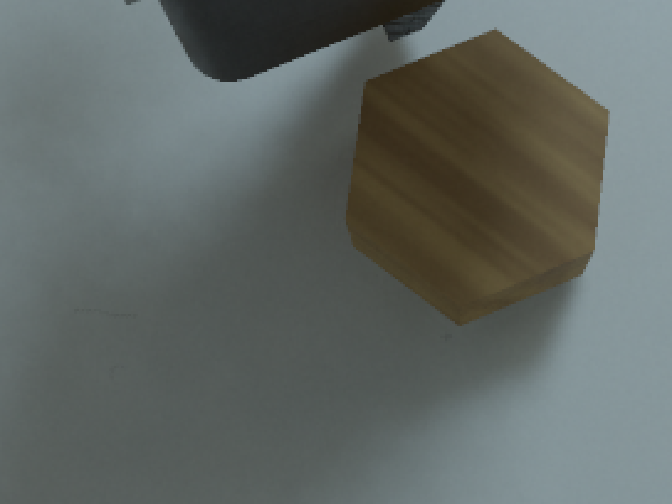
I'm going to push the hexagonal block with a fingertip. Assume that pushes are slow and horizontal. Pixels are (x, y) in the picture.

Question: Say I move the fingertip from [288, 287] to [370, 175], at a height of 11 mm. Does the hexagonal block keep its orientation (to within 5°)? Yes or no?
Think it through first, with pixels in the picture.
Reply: In the picture, it goes mostly up.
The center of mass is at [477, 181]. Projected to the push's height, it's at [476, 186].
The push's line passes left of the center of mass.
Pushing up, left of the center of mass, turns it clockwise.
Answer: No
